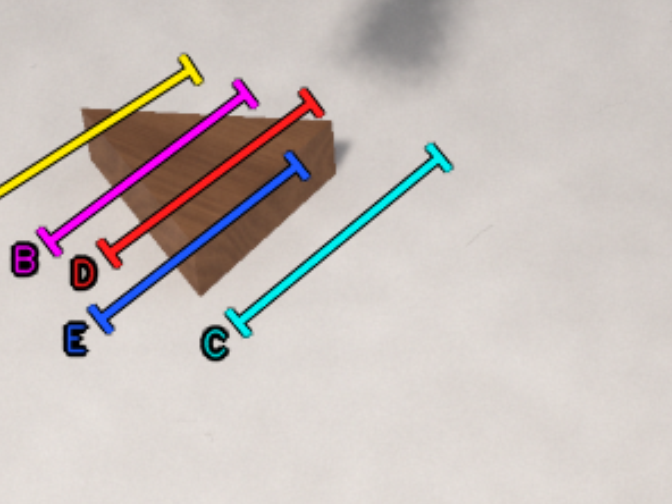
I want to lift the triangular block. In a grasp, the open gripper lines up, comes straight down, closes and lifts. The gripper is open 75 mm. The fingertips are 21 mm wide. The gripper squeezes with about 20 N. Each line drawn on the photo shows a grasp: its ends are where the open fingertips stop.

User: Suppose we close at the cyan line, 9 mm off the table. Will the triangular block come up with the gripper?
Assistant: No.
